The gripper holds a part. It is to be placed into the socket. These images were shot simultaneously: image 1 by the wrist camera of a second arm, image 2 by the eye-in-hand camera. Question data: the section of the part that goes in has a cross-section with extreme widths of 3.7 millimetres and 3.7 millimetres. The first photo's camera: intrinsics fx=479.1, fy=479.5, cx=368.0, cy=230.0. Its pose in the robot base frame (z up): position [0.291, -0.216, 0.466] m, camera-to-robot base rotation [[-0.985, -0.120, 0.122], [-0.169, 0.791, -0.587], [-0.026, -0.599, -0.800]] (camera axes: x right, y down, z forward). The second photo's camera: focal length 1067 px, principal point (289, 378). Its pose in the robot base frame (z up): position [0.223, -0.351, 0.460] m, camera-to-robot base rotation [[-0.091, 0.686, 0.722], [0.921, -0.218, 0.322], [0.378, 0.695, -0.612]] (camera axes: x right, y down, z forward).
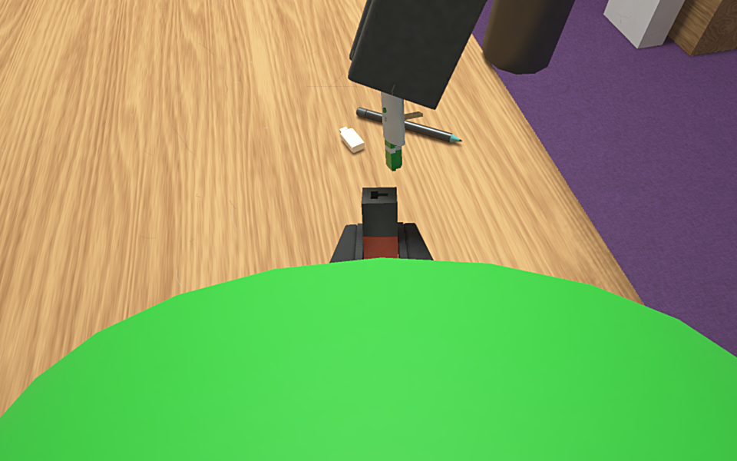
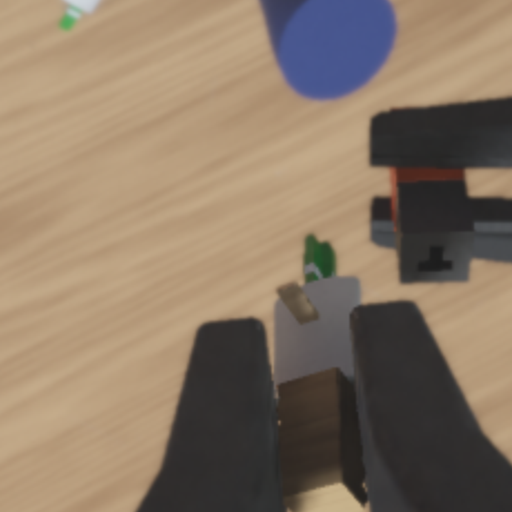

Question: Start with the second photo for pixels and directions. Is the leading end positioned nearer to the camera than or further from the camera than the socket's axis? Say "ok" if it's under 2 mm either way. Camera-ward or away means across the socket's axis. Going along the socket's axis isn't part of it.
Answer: Nearer

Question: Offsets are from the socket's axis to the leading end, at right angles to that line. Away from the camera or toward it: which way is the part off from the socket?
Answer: toward

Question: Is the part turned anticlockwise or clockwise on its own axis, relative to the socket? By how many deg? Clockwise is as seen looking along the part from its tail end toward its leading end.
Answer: 23° anticlockwise

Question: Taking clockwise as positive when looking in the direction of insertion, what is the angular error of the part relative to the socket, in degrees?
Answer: -23°

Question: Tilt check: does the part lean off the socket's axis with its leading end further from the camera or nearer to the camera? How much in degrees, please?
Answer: 2° nearer

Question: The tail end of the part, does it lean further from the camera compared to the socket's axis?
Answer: Yes
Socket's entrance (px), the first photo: (379, 194)
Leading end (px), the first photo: (395, 168)
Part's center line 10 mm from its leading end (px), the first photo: (393, 132)
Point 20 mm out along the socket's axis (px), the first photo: (377, 112)
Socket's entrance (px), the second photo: (436, 258)
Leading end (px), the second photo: (315, 240)
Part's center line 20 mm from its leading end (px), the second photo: (318, 378)
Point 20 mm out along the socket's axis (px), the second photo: (452, 391)
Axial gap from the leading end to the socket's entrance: 0.5 mm
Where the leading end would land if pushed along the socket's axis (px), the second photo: (315, 237)
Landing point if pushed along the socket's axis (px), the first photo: (395, 170)

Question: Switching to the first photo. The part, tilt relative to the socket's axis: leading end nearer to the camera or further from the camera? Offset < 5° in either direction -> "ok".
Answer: ok
